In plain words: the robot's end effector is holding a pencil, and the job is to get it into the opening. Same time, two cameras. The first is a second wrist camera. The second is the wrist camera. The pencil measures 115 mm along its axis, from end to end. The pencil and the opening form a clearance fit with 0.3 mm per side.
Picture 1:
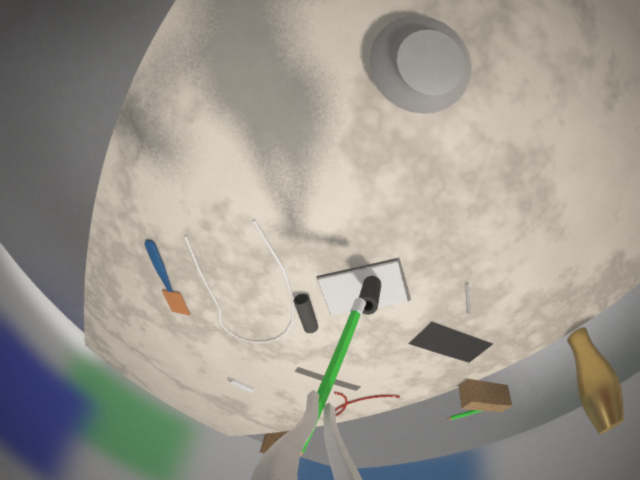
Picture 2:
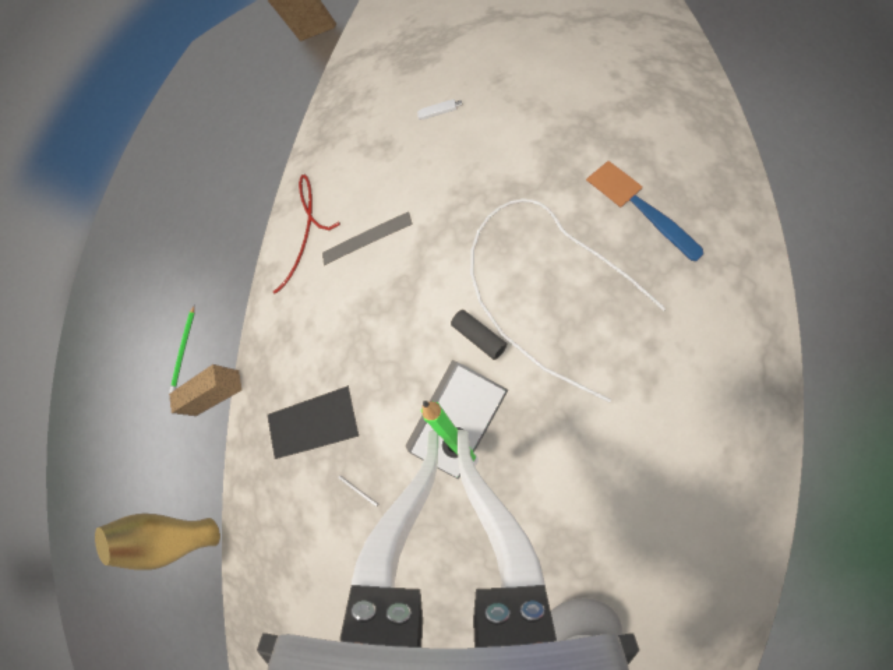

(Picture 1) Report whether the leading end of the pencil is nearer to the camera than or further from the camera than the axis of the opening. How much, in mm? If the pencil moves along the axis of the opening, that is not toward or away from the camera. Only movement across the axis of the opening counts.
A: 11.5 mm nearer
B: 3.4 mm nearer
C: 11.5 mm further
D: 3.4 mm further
A

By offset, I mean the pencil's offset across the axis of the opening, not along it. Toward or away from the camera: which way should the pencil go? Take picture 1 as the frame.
Away from the camera

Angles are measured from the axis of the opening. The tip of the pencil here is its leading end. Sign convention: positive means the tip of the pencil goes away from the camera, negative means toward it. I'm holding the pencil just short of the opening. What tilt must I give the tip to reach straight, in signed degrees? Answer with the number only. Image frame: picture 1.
22

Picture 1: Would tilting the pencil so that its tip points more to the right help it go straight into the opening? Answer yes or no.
no

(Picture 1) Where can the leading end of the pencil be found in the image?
(360, 300)

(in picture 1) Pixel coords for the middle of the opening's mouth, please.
(367, 305)

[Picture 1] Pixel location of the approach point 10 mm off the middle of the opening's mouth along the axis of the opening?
(365, 313)

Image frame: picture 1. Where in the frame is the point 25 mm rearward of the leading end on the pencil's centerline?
(349, 330)

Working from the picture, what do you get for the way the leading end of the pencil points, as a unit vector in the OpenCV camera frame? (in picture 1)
[0.37, -0.64, 0.68]

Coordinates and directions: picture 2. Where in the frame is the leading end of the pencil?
(472, 460)

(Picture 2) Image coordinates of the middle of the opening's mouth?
(454, 445)

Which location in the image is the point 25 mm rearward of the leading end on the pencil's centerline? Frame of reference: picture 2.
(465, 453)

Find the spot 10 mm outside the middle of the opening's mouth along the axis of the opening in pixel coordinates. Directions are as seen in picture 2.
(453, 448)

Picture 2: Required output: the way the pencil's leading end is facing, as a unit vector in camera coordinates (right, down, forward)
[0.19, 0.43, 0.88]

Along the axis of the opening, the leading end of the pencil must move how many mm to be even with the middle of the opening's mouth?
14.3 mm

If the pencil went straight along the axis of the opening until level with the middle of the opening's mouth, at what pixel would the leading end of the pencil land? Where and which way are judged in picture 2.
(472, 456)

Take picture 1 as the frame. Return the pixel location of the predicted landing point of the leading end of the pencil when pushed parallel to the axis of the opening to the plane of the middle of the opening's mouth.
(363, 291)

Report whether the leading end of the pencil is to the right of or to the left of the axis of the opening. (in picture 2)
Right

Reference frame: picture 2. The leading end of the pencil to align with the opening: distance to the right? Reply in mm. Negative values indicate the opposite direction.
-11.1
